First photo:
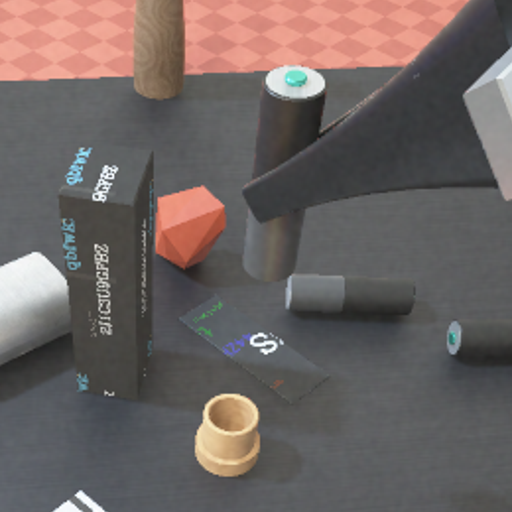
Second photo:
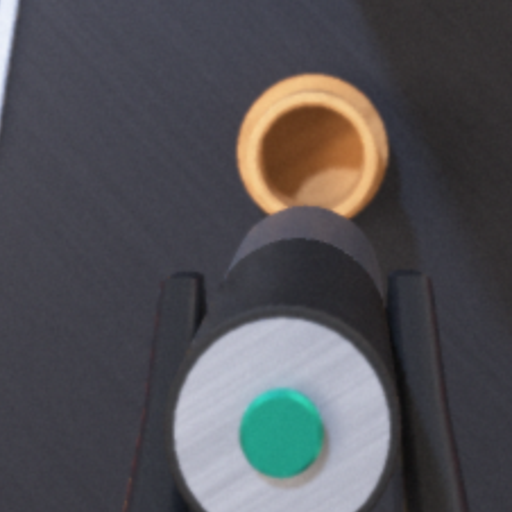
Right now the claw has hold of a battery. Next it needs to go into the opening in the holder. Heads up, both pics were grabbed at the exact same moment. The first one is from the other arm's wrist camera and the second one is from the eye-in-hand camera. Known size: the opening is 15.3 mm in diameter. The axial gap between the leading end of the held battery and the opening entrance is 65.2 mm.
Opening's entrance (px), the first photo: (231, 413)
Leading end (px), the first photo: (269, 265)
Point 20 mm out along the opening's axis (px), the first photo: (237, 372)
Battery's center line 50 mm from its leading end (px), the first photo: (295, 81)
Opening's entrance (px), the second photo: (312, 159)
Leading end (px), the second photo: (305, 281)
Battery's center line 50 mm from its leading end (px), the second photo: (282, 429)
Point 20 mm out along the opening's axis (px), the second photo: (312, 173)
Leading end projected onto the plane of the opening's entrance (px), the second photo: (309, 200)
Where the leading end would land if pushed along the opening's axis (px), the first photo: (244, 422)
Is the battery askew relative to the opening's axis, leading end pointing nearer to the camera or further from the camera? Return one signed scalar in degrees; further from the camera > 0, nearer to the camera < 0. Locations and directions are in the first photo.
1
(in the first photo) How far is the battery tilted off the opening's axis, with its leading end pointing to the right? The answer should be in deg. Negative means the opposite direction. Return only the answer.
1
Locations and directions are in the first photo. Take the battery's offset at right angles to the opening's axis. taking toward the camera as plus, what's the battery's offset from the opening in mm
+3.0 mm
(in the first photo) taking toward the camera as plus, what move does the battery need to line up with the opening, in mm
-3.0 mm
